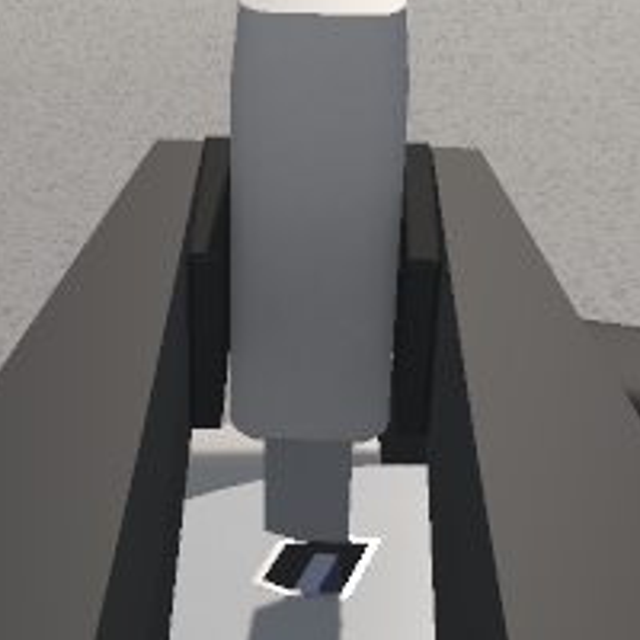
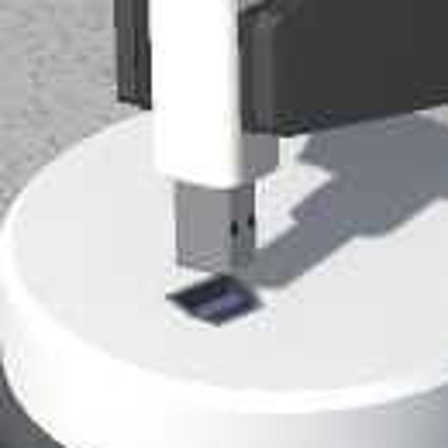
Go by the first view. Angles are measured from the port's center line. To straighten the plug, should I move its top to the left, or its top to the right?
Top to the left

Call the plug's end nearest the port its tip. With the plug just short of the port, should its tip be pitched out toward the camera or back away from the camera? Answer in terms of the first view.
Out toward the camera

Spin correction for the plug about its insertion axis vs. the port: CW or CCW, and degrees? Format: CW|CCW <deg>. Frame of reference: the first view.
CW 18

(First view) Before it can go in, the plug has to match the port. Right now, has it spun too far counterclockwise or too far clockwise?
counterclockwise
